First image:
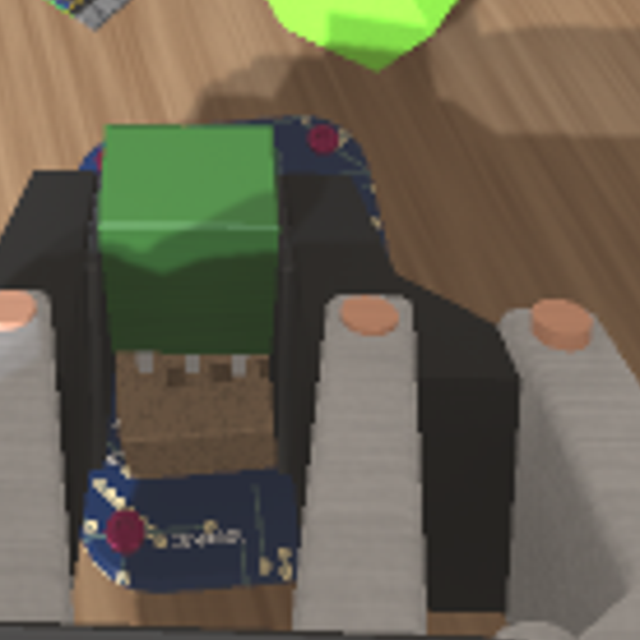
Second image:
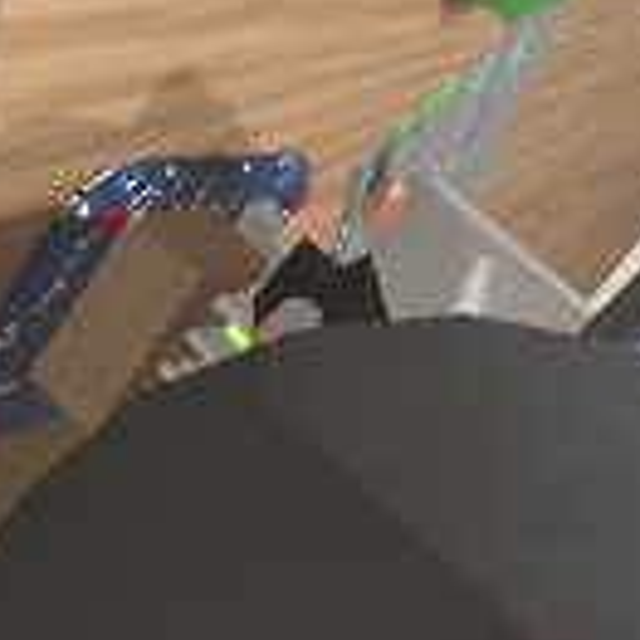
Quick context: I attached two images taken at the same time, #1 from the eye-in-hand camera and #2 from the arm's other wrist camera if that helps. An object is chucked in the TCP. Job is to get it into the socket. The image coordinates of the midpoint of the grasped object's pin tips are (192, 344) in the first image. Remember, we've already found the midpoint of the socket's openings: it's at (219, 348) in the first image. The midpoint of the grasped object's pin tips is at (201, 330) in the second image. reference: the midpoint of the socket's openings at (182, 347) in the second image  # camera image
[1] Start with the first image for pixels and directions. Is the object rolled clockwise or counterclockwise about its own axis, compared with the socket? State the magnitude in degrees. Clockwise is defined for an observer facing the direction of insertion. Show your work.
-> Across its tip, its midline runs from (139, 343) to (245, 345)
Matched to the socket, that would run from (139, 347) to (245, 340)
So it's rolled about 5° clockwise
=> Clockwise, 5°

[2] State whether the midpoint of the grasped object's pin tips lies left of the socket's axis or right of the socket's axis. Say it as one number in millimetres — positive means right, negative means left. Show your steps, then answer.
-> Tip at (192, 344), socket at (219, 348)
Gap along the axis ≈ 0.5 mm
Pushed straight in, it lands at (192, 346)
Its miss has a component of 26.2 px left
Scale that way ≈ 9.04 px/mm
Offset = 26.2 / 9.04 = 2.9 mm
=> -2.9

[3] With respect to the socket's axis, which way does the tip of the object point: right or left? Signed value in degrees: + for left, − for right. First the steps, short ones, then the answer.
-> Tip at (192, 344)
30 mm back along its center line: (189, 190)
If it were straight, that would be at (171, 191)
The difference has a component of 18.0 px right
At about 10.57 px/mm, that's 18.0 / 10.57 = 1.7 mm
Its rear end leans asin(1.7 / 30) = 3° that way, so its tip points left
=> +3
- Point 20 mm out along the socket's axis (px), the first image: (208, 252)
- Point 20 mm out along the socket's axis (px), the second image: (313, 467)
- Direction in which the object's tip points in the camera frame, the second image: [-0.69, -0.70, 0.16]
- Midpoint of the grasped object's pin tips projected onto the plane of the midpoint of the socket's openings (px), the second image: (198, 327)
